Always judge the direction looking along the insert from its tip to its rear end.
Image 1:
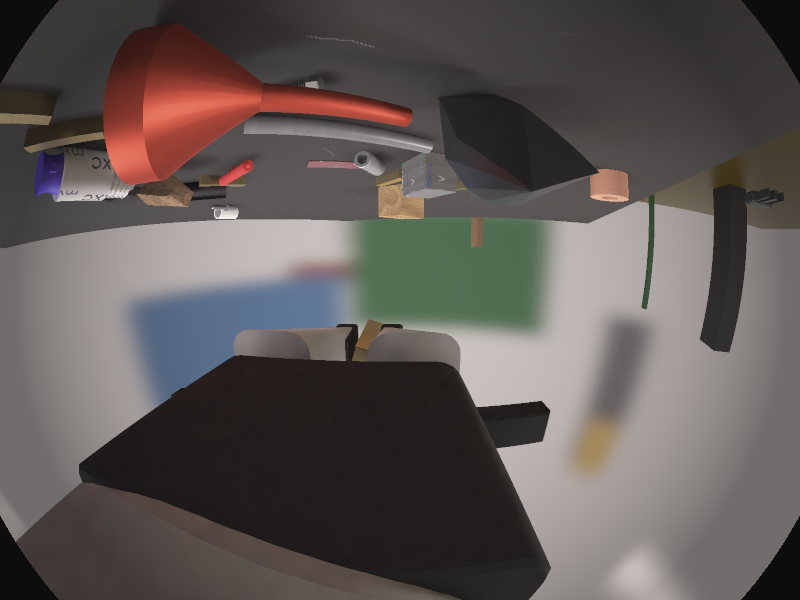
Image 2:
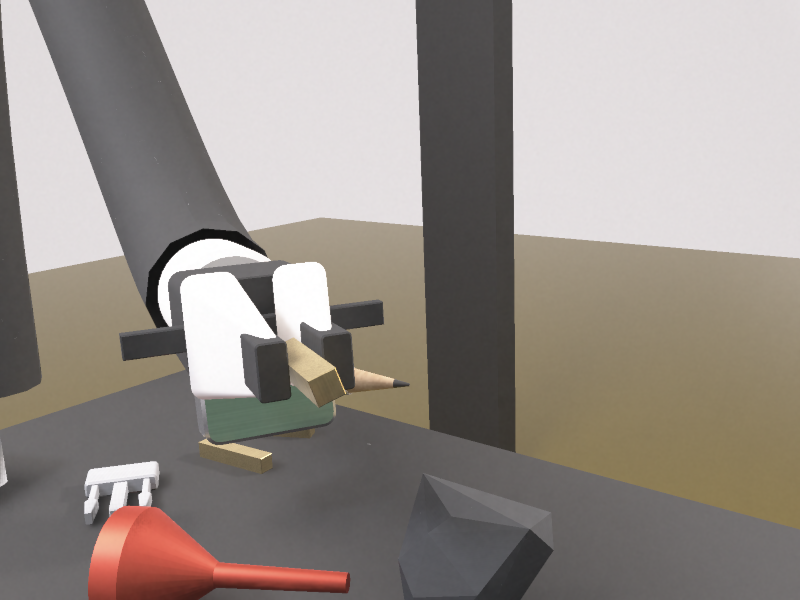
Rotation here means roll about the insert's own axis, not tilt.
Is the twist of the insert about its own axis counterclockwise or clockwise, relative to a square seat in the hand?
Counterclockwise
